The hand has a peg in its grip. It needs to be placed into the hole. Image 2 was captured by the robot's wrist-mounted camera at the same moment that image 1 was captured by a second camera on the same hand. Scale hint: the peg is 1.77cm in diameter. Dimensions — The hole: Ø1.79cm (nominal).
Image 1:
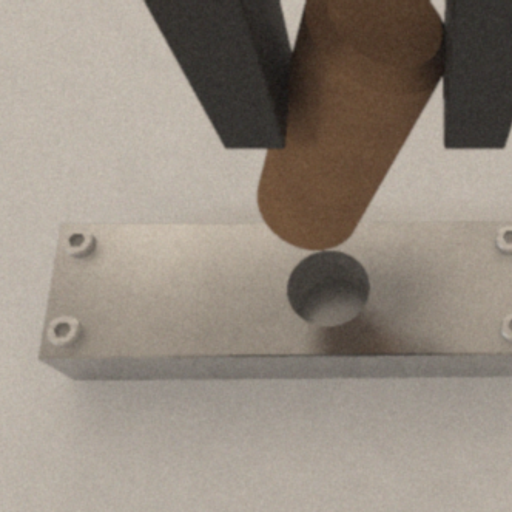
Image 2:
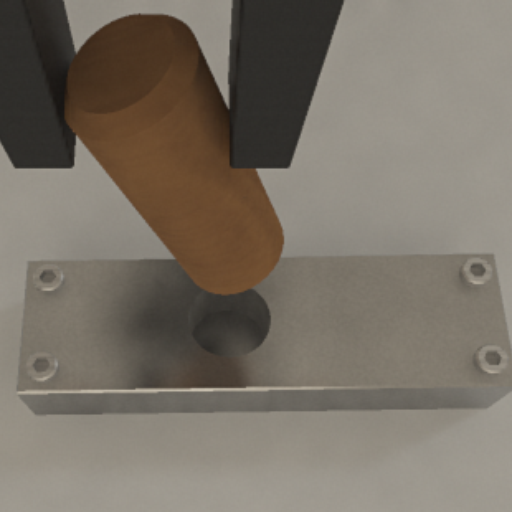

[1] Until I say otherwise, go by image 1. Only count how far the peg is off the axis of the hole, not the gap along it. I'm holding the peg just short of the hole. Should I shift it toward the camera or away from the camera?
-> I should shift it toward the camera.
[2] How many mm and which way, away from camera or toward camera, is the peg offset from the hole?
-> 1.2 mm away from the camera.
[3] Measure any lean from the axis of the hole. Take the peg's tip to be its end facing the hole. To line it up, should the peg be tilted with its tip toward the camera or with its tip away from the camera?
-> Tilt it 6° with its tip toward the camera.
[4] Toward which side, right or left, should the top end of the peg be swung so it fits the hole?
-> left
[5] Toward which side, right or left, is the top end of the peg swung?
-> right
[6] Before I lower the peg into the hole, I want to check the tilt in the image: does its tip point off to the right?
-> No
